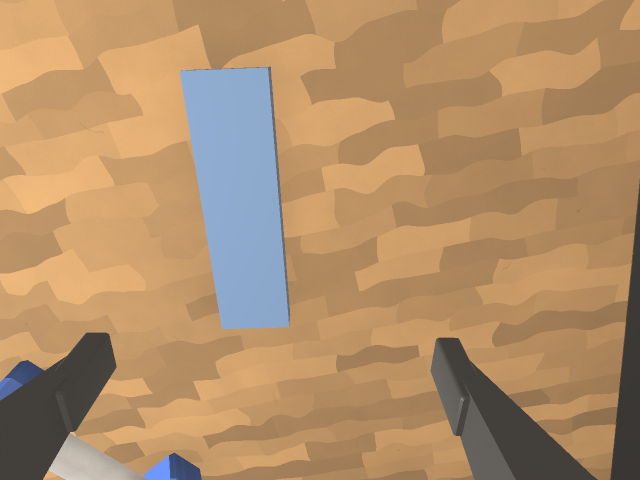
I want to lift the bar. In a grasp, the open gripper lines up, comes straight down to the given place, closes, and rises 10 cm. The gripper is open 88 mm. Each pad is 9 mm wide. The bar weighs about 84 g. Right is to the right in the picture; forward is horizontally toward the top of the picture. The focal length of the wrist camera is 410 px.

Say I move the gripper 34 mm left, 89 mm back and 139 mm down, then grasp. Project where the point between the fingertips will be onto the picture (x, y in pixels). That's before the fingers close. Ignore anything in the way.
(249, 321)

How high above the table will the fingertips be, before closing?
6 mm

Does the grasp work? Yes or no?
Yes

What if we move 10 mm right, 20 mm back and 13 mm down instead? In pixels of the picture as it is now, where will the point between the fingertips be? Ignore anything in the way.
(311, 374)

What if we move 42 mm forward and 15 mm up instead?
(257, 238)
